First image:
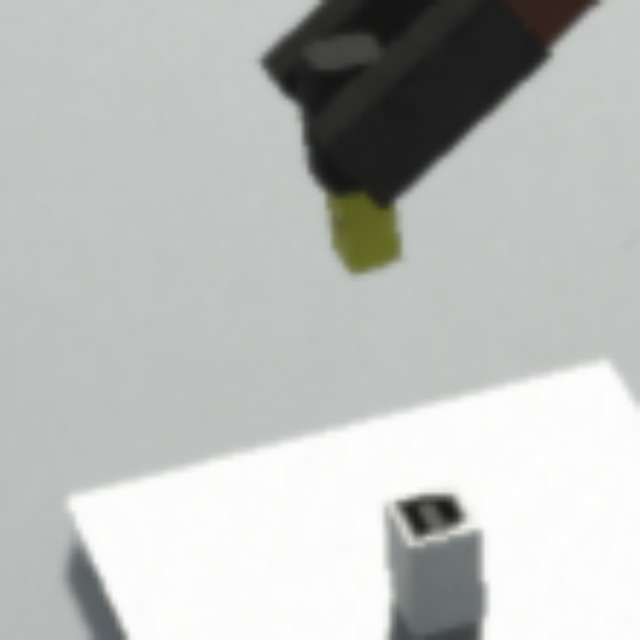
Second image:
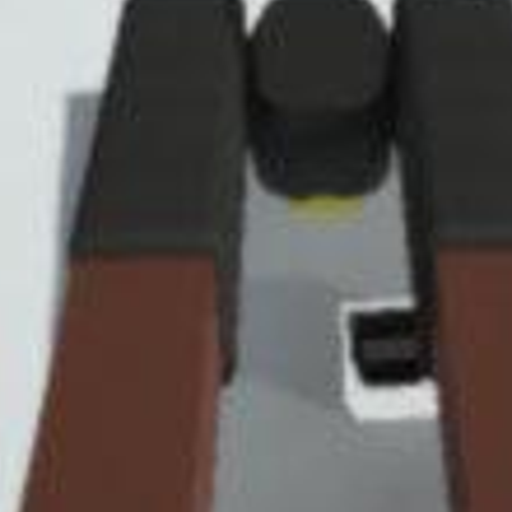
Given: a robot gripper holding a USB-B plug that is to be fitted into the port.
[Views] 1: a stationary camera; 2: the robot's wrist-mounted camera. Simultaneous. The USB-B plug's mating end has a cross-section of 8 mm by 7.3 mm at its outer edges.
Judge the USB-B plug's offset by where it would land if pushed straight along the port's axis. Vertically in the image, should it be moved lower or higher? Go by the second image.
Lower
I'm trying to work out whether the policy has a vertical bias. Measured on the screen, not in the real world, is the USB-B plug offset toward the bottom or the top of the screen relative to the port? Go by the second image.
Top
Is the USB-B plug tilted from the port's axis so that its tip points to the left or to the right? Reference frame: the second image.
Left
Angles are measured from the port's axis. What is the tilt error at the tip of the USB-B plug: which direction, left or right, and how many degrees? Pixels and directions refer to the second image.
Left, 8.7°
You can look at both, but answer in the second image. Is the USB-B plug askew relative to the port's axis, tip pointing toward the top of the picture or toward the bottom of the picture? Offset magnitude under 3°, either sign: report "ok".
ok
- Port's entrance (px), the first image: [432, 513]
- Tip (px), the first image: [369, 257]
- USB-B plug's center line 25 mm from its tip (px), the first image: [346, 81]
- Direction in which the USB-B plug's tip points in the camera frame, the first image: [0.06, 0.88, 0.48]
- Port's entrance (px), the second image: [389, 347]
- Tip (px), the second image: [322, 177]
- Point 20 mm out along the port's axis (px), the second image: [366, 310]
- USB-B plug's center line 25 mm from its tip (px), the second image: [320, 69]
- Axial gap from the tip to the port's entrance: 44.9 mm
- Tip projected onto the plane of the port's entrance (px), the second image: [383, 289]
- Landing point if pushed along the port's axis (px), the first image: [387, 526]
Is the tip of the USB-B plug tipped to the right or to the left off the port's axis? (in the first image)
Right
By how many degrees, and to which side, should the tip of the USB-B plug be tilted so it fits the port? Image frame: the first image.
3.2° to the left
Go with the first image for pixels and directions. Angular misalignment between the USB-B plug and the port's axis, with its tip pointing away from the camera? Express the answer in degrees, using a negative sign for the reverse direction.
-8.2
